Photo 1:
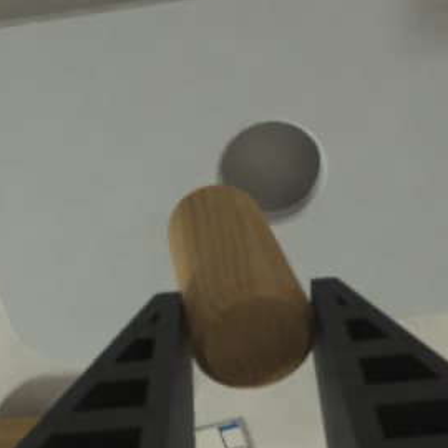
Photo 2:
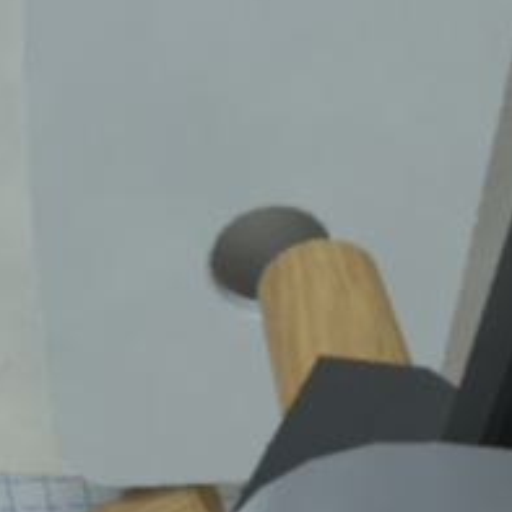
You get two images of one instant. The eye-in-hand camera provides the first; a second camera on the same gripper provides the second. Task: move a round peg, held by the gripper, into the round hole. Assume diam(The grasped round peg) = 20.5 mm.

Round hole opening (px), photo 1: (272, 174)
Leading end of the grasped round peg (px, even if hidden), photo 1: (215, 228)
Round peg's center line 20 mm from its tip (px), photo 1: (230, 270)
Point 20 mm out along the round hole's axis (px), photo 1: (279, 207)
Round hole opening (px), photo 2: (273, 264)
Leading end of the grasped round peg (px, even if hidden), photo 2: (316, 281)
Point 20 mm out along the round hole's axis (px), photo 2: (287, 316)
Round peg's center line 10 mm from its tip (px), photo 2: (327, 319)
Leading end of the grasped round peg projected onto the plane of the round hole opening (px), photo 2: (290, 202)
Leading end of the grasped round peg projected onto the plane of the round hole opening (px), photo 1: (213, 173)
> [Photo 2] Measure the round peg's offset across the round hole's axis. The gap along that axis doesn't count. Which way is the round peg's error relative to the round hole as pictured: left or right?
Right
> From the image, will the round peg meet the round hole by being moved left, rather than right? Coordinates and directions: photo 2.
Yes
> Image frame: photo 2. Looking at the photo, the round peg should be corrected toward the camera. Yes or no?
No
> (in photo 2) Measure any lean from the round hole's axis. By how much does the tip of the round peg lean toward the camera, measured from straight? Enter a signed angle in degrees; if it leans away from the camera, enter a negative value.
8°
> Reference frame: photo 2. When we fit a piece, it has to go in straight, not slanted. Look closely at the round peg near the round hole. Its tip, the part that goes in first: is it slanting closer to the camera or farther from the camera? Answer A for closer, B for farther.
A
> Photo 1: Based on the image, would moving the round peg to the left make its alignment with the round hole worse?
Yes
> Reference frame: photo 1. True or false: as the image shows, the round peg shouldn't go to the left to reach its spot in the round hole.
True
